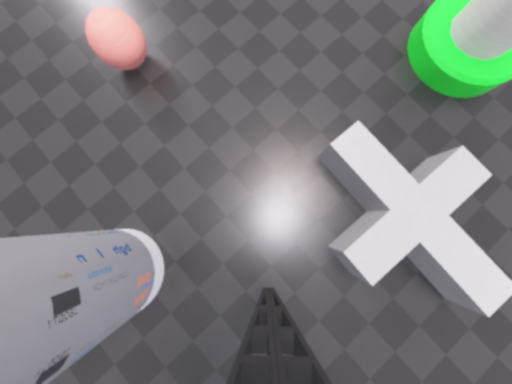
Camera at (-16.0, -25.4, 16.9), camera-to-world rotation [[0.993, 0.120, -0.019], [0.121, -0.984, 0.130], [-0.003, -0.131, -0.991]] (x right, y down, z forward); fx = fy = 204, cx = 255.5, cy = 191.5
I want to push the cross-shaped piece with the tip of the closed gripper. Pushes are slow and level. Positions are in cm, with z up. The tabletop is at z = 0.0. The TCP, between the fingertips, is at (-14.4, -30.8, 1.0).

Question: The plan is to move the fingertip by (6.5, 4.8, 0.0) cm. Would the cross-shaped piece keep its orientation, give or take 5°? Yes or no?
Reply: Yes

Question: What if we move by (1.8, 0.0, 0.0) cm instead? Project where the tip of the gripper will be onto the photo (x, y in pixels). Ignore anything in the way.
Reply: (292, 297)

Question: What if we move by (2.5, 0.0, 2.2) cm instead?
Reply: (309, 312)

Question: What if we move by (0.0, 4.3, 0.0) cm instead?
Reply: (274, 235)

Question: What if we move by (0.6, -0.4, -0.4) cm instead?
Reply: (275, 299)

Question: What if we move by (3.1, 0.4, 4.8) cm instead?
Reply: (336, 330)
